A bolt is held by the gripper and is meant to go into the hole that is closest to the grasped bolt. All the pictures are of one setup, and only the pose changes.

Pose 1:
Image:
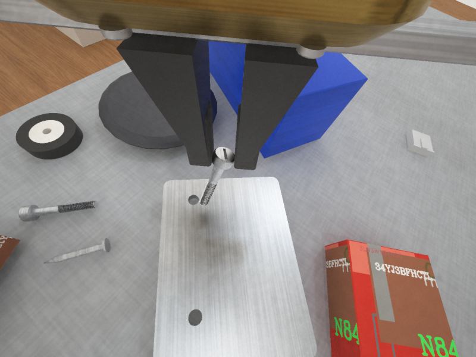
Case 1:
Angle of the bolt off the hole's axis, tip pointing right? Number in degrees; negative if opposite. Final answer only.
-15
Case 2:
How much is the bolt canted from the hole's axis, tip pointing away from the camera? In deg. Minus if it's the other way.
-12
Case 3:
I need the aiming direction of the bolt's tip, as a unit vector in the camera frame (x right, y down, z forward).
[-0.36, 0.63, 0.68]

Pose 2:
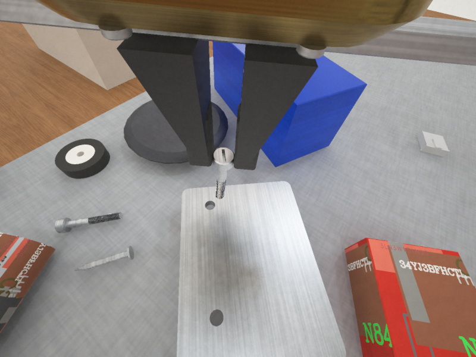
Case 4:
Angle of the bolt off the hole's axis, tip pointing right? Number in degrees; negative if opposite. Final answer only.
-3
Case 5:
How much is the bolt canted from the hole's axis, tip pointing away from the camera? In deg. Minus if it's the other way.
3
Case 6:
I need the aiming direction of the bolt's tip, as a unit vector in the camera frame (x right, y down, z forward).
[-0.13, 0.53, 0.84]
